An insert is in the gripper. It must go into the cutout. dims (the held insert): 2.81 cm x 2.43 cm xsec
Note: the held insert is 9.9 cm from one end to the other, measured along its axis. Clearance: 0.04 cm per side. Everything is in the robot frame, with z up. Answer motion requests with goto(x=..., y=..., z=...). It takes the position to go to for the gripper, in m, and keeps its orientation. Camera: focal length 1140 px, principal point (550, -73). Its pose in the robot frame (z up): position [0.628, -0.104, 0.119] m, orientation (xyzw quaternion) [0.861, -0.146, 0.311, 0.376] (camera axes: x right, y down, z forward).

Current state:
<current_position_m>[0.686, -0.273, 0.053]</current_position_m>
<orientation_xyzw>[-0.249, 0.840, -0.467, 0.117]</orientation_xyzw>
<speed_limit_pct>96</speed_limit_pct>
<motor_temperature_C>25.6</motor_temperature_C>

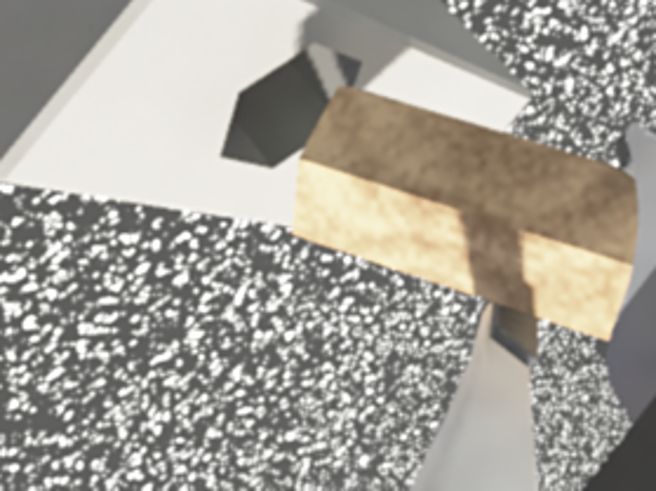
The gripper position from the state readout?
[0.686, -0.273, 0.053]
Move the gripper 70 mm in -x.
goto(x=0.616, y=-0.273, z=0.053)
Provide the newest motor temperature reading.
25.6 C
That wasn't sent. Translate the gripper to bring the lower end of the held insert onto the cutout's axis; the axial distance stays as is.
goto(x=0.687, y=-0.274, z=0.053)
